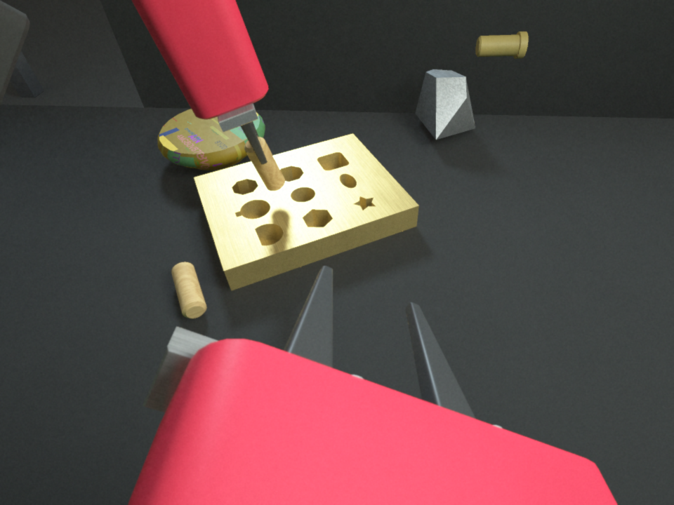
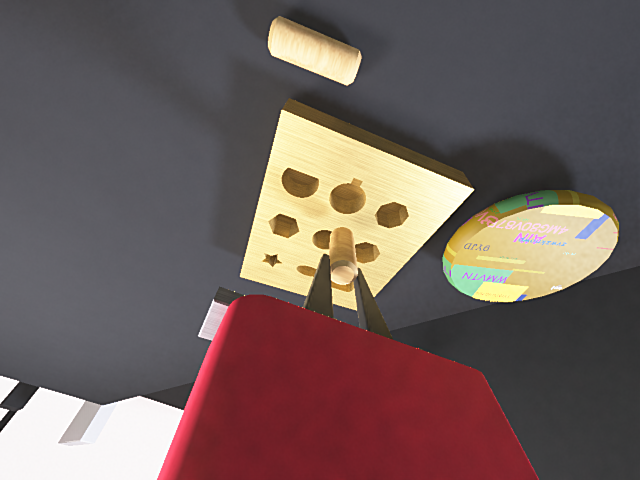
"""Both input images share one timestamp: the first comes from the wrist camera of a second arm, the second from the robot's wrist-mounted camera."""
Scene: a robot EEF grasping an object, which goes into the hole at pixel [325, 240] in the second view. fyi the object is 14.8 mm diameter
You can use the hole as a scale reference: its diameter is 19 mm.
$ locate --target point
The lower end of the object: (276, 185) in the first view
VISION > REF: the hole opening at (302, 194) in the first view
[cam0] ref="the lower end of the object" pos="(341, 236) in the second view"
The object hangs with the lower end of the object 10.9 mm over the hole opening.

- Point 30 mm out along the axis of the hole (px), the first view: (298, 160)
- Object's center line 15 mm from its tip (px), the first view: (268, 170)
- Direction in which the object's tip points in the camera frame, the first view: [0.25, 0.55, 0.80]
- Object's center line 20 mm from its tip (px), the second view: (342, 252)
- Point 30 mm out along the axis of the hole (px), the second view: (321, 273)
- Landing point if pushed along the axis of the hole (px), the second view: (342, 225)
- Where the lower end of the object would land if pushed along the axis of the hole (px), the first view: (278, 197)
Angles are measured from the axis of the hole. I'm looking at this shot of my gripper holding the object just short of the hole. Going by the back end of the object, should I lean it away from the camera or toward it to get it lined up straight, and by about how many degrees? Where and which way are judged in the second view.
Away from the camera, 15°
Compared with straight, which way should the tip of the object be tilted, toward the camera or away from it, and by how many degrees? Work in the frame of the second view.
Toward the camera, 15°
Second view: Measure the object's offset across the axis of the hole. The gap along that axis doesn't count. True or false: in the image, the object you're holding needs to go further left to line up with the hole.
True
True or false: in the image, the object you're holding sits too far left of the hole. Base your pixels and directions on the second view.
False
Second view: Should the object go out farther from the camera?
Yes
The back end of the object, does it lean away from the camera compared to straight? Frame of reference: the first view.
No
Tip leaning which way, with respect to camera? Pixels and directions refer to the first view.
Away from the camera.
